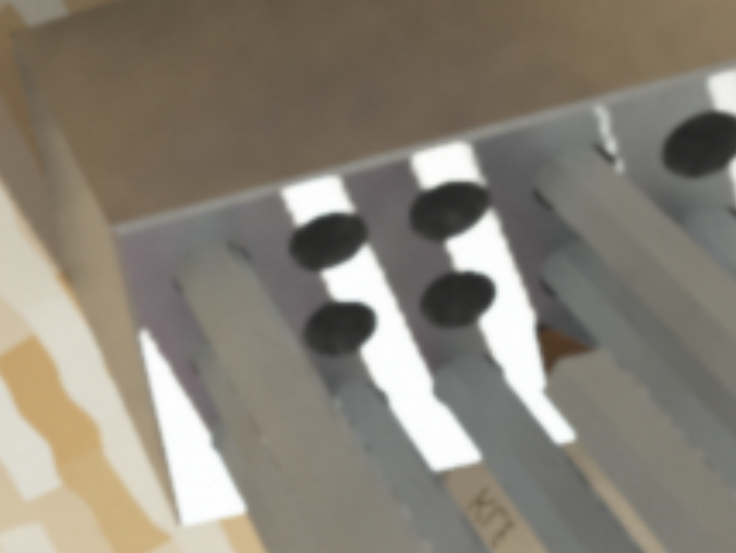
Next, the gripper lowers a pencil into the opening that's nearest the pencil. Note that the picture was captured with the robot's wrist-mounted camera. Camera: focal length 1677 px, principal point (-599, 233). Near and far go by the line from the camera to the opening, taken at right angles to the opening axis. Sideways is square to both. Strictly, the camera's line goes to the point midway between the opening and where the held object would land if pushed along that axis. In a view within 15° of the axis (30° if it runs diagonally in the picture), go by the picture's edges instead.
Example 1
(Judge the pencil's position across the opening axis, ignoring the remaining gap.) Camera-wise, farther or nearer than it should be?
Farther
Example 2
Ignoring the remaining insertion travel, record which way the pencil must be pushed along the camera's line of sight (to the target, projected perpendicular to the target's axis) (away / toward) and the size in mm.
Toward, 0.8 mm
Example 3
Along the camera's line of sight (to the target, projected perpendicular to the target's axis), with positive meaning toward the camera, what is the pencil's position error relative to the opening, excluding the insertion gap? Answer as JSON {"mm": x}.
{"mm": -0.8}
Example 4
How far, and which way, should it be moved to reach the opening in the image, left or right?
0.9 mm right
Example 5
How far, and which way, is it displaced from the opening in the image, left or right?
0.9 mm left
